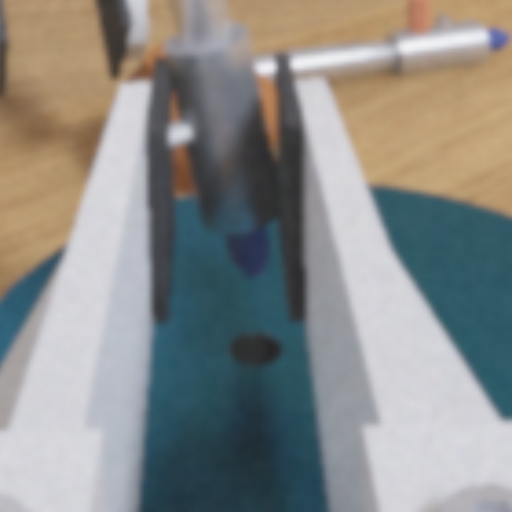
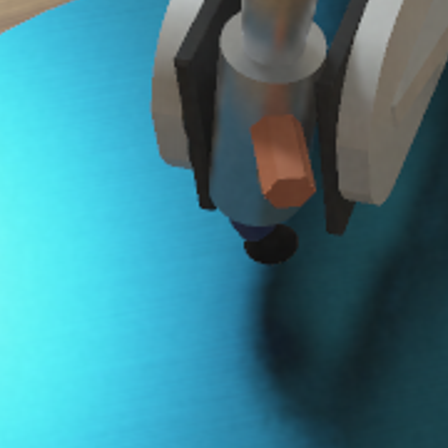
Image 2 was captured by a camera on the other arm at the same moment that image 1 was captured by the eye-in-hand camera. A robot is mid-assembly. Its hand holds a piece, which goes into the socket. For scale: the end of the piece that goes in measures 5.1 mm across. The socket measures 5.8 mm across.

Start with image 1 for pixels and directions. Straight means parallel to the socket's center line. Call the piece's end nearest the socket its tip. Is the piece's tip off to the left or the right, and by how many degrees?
The right, 10.0°

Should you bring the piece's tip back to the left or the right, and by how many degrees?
The left, 10.0°

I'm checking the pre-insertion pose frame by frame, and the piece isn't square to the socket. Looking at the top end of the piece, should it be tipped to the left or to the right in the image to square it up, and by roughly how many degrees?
To the right, about 10.0°

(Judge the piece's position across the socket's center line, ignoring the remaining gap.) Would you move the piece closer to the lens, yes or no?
Yes

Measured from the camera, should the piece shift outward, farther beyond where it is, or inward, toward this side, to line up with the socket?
Inward

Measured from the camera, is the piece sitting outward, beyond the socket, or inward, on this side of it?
Outward
